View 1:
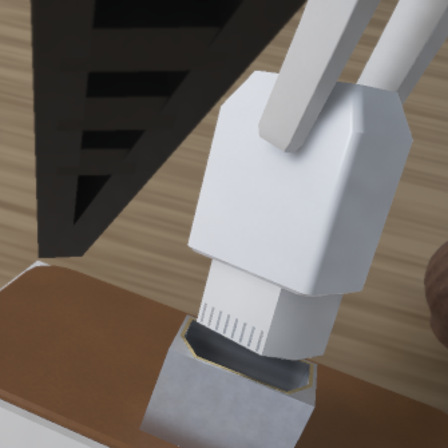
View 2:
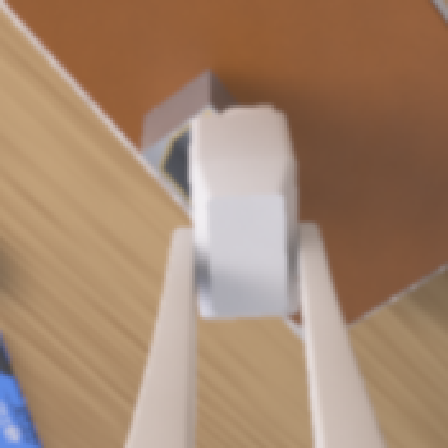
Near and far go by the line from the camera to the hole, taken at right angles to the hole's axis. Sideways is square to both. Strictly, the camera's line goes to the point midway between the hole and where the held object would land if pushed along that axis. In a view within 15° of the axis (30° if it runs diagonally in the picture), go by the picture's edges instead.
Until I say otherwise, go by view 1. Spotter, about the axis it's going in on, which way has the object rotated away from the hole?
Clockwise
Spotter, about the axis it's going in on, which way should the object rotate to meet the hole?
Counterclockwise
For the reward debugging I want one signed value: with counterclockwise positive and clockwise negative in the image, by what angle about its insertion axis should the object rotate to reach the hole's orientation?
35°
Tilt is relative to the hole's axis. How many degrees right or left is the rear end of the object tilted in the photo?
7° left.
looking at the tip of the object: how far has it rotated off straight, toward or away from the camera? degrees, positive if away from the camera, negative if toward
-5°
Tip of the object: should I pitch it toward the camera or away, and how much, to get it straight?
Away, 5°
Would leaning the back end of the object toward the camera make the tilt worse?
No
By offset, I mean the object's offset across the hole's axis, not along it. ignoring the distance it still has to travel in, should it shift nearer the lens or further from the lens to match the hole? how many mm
nearer the lens, 5.4 mm
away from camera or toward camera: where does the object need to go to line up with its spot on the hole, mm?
toward camera, 5.4 mm
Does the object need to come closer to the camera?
Yes.
